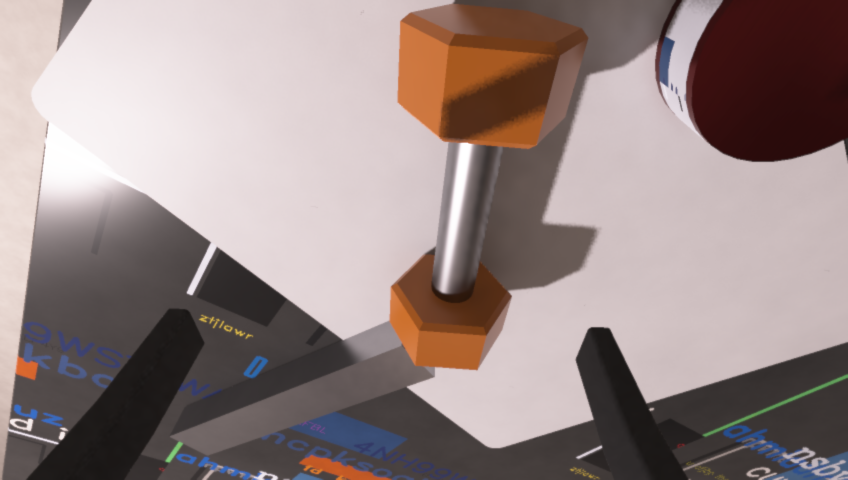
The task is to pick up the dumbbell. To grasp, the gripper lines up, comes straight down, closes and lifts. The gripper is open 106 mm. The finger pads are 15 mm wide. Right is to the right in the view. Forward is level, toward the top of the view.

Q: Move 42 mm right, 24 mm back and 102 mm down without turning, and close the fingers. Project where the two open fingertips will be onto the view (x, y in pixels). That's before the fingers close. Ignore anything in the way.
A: (389, 203) and (600, 211)

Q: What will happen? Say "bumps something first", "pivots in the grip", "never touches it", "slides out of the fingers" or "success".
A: success
